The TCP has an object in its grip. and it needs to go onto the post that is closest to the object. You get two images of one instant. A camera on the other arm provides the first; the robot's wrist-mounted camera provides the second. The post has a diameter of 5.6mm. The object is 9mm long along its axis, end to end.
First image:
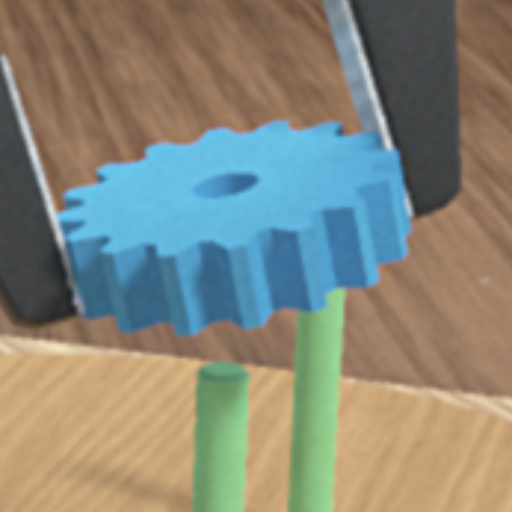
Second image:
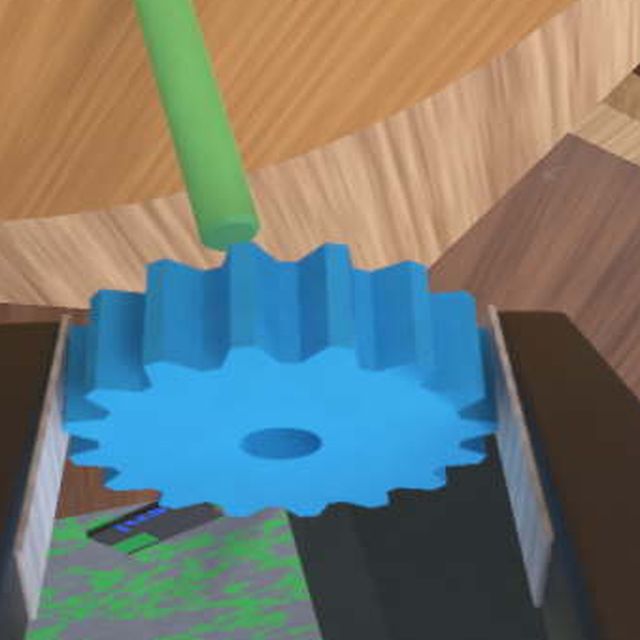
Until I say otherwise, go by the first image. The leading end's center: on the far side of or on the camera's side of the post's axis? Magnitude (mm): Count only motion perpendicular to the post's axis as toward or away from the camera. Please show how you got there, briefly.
The first image: leading end at [241, 262], post at [223, 368]
The second image: leading end at [279, 351], post at [231, 237]
Let g be the gap along the axis, d the offset away from the first image's camera, and s the offset to the right in the first image
s ≈ 1.4 mm
In the first image it looks 10.9 mm out along the axis: 0.95 g + 0.32 d = 10.9
In the second image it looks 10.4 mm out along the axis: 0.85 g - 0.48 d + 0.22 s = 10.4
Solving: g = 11.6 mm, d = -0.4 mm
Answer: 0.4 mm to the camera's side
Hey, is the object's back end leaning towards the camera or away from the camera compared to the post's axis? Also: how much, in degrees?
5° towards
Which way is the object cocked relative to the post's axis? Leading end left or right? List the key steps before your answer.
Leading end at [241, 262]
10 mm back along its center line: [223, 171]
If it were straight, that would be at [245, 167]
The difference has a component of 22.2 px left
At about 9.9 px/mm, that's 22.2 / 9.9 = 2.2 mm
Its back end leans asin(2.2 / 10) = 13° that way, so its leading end points right
Answer: Right
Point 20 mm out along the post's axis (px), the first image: [230, 182]
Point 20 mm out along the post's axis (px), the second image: [290, 437]
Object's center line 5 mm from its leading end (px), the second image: [280, 404]
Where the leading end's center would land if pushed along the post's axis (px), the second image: [245, 239]
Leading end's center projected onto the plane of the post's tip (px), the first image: [237, 370]
